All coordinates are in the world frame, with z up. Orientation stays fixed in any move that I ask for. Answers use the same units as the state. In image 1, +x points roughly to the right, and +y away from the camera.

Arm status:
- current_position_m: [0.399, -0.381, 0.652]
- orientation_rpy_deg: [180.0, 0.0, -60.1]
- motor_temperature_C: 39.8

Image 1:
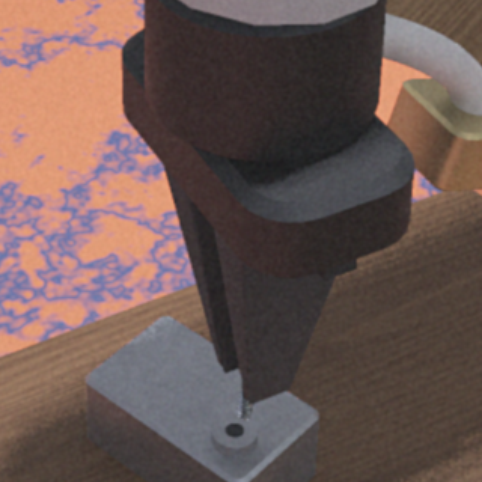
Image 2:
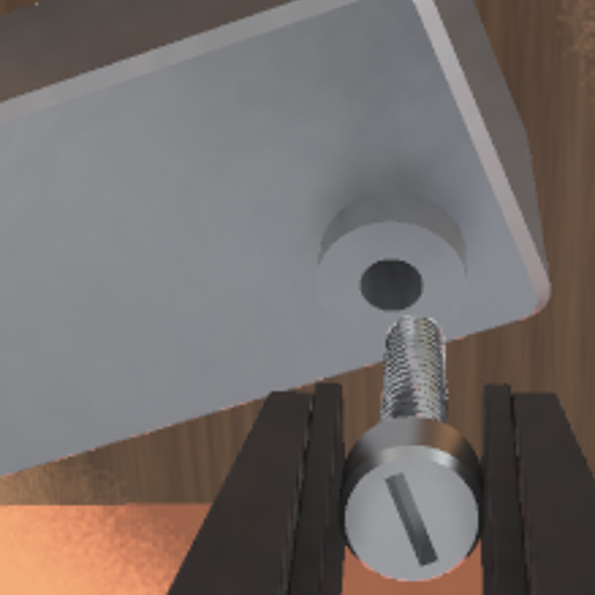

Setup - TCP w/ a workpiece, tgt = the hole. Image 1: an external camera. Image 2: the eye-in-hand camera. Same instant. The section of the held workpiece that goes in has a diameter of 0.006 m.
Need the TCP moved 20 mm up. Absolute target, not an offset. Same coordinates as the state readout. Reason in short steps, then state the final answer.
Now at [0.399, -0.381, 0.652]
Move by [0.000, 0.000, 0.020]
x: 0.399 + 0.000 = 0.399
y: -0.381 + 0.000 = -0.381
z: 0.652 + 0.020 = 0.672
Answer: [0.399, -0.381, 0.672]
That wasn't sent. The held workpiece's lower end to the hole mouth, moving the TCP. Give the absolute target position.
[0.396, -0.379, 0.642]
